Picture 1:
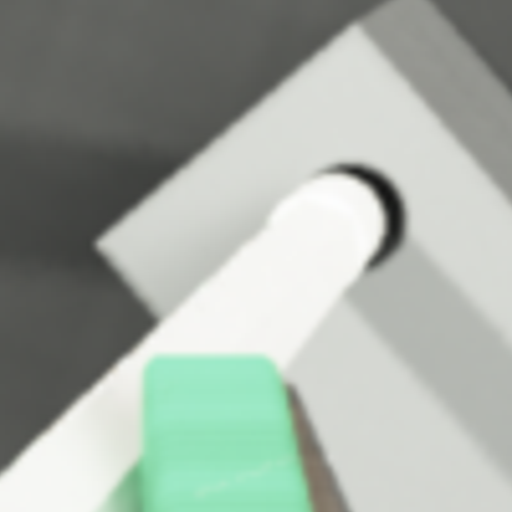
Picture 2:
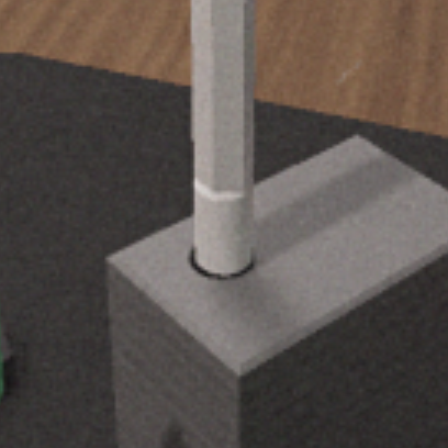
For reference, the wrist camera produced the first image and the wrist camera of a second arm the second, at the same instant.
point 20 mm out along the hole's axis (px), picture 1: (324, 254)
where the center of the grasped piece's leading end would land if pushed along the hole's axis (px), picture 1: (336, 221)
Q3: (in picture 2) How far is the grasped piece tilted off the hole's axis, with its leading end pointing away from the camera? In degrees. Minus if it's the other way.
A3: 0.9
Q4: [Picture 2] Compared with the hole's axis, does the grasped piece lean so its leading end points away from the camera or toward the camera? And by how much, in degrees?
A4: 0.9° away
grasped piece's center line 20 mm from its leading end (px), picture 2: (223, 131)
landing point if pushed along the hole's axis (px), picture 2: (223, 262)
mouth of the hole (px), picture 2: (222, 256)
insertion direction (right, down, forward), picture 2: [-0.01, 0.86, 0.51]
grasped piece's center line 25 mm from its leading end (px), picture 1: (293, 268)
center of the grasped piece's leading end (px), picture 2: (223, 261)
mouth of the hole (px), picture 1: (351, 218)
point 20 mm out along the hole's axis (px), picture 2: (222, 125)
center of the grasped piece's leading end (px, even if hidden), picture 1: (336, 221)
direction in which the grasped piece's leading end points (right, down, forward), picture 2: [-0.01, 0.85, 0.52]
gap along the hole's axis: 0.2 mm
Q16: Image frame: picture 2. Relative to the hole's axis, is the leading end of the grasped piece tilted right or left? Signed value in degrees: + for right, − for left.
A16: 0.1
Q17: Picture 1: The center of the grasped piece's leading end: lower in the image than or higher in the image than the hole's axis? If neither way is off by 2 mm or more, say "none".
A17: none
